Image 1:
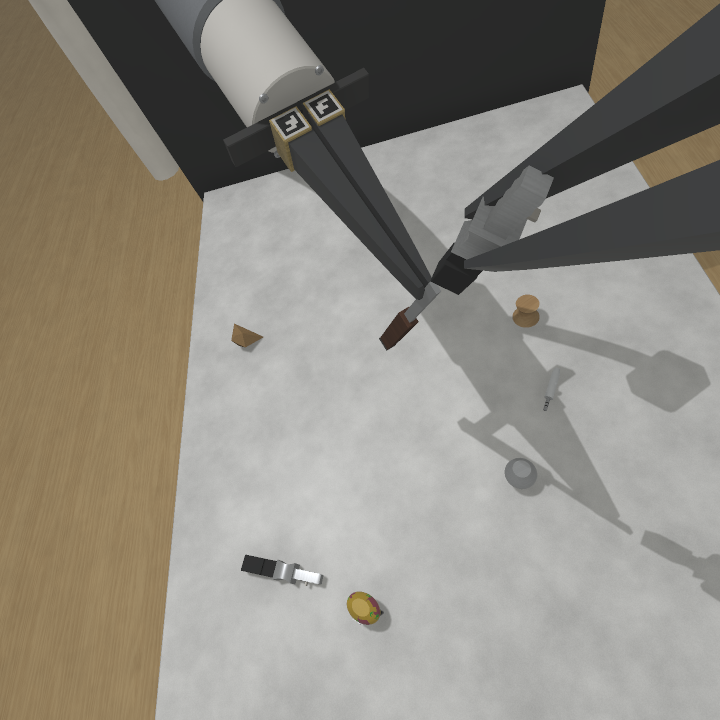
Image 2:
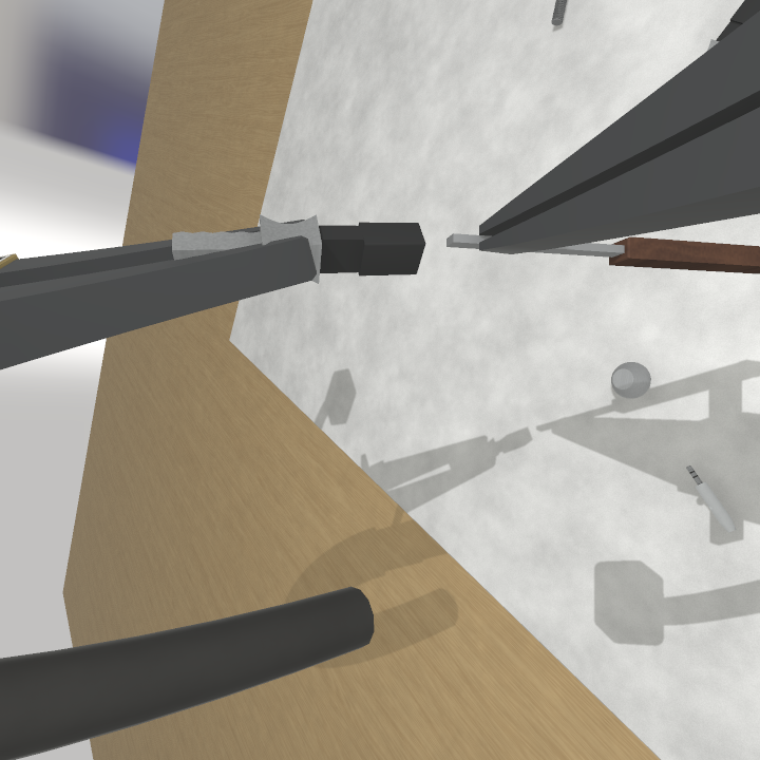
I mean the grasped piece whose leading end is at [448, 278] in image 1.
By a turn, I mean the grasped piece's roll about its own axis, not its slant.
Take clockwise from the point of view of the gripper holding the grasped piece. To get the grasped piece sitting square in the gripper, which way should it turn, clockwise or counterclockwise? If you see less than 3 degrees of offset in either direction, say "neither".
Counterclockwise
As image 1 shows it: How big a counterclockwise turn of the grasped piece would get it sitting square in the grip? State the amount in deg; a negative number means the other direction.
24.4
